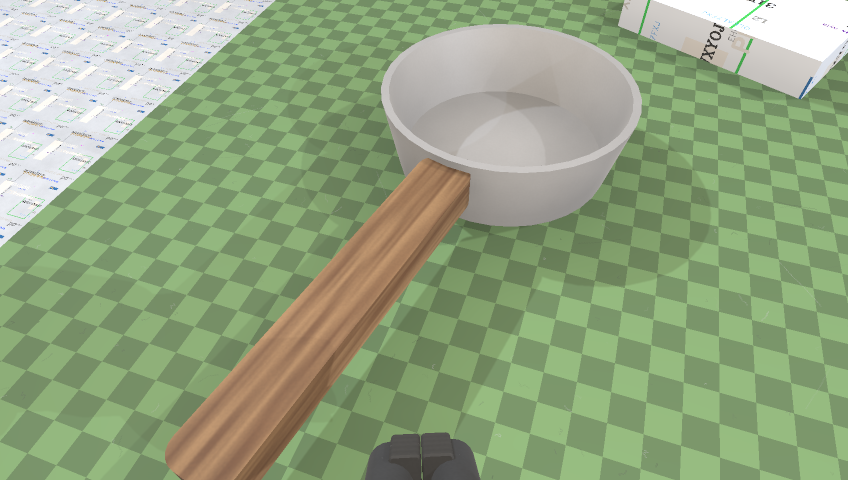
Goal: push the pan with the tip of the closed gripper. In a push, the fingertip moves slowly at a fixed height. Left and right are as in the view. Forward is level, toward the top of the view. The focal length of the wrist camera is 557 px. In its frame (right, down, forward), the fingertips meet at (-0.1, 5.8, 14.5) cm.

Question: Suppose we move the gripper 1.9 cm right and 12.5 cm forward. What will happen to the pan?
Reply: It slides, and turns clockwise by about 10° (seen from above).

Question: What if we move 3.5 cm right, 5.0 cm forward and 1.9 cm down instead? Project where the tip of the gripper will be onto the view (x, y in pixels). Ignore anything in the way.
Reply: (522, 334)
